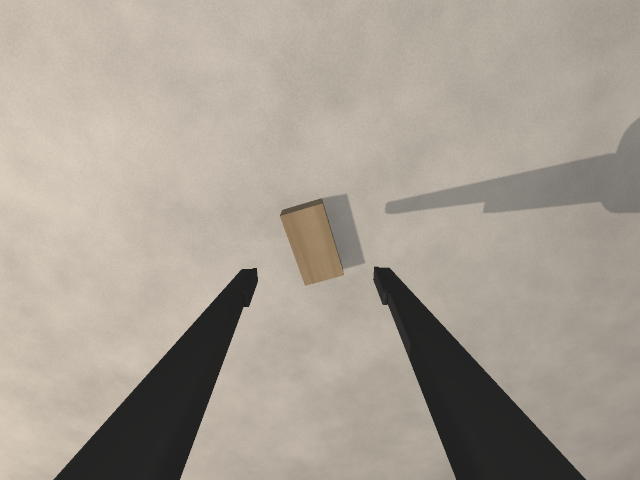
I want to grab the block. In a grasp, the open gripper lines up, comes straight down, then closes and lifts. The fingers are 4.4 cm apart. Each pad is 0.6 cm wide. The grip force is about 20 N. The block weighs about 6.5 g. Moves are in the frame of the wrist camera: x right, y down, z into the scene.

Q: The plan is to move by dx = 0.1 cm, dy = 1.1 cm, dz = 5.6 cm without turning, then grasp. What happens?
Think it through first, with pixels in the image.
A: Open fingertips: (280, 281) and (357, 280)
Their height above the table: 0.6 cm
Way in: clear.
The fingers overlap it by 0.5 cm from their tips.
They only catch its edge, so the first finger pushes it aside.
Answer: A finger catches its edge, and pushes it aside.
